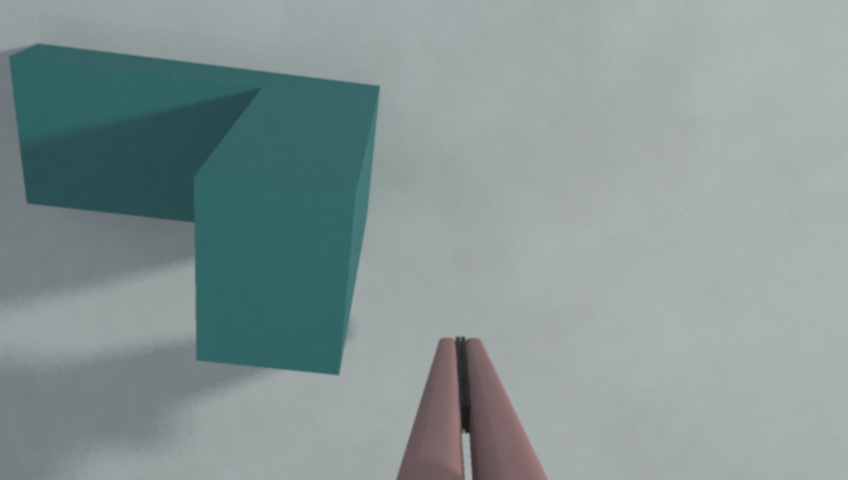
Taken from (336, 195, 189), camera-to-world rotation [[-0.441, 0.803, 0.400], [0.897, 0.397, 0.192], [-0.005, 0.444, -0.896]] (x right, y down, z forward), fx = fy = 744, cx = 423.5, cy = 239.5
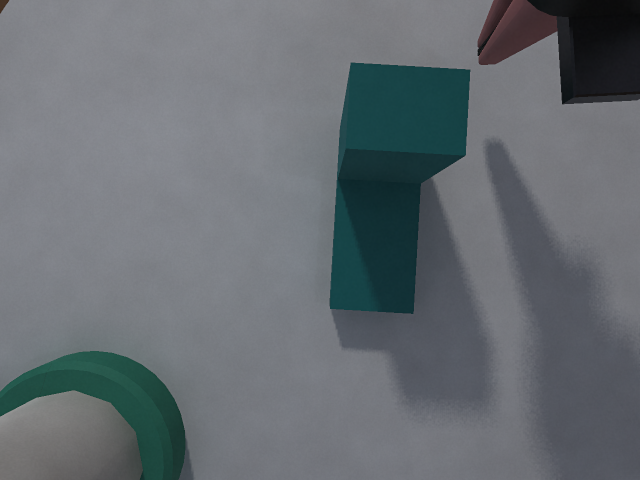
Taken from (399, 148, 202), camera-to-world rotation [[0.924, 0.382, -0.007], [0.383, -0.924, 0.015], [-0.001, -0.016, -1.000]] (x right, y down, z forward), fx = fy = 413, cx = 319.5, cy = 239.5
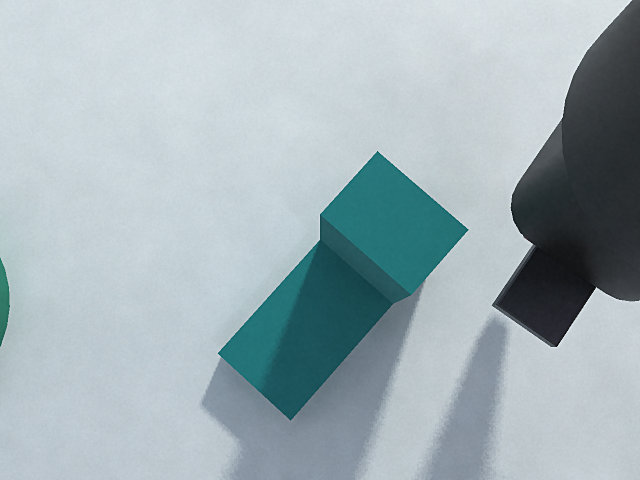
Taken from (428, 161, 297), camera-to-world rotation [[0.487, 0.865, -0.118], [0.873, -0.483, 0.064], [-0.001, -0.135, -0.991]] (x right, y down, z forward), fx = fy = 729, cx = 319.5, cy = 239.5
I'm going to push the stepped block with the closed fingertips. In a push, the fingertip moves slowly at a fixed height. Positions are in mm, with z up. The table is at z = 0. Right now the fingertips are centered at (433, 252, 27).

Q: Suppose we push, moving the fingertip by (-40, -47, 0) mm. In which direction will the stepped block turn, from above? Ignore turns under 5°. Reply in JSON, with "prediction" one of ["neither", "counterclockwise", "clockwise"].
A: {"prediction": "counterclockwise"}

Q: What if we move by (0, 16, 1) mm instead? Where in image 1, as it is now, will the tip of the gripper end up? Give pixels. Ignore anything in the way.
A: (515, 374)

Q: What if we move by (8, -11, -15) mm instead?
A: (408, 325)
